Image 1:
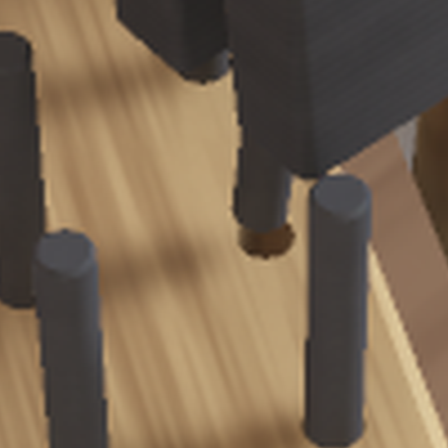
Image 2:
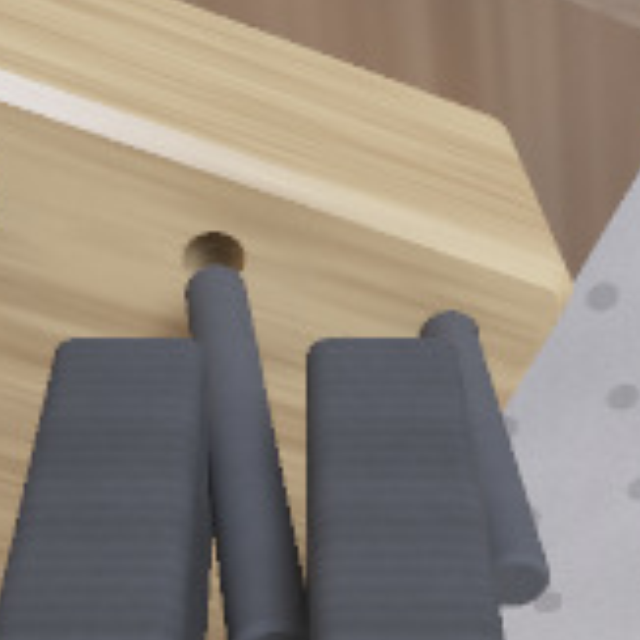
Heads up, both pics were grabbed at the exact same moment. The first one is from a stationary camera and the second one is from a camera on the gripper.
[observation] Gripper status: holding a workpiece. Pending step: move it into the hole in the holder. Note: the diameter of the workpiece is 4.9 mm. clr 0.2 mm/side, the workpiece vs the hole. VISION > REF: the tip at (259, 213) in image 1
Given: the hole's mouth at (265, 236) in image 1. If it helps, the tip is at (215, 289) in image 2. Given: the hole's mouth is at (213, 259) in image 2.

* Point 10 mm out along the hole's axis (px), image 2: (215, 328)
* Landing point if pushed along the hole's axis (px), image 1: (259, 240)
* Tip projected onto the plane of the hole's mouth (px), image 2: (214, 266)
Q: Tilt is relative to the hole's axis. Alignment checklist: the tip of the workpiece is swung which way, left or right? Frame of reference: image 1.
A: left
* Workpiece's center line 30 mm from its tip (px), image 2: (254, 535)
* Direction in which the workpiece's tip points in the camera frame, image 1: [-0.10, 0.59, 0.80]
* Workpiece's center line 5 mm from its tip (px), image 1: (264, 176)
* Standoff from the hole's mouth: 3.5 mm
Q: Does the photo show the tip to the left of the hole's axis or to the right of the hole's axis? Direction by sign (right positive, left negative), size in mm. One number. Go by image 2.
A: 0.1
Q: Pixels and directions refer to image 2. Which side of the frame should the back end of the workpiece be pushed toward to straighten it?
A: Left
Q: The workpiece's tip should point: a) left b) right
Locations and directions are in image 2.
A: b
